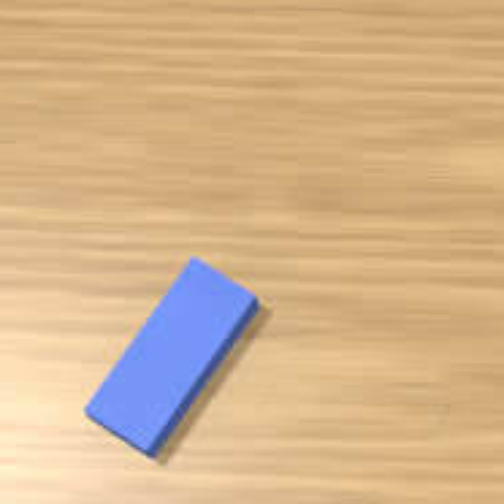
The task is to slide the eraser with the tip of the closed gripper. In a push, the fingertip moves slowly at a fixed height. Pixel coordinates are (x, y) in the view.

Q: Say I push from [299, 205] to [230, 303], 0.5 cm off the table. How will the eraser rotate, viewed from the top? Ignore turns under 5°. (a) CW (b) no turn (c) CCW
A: b
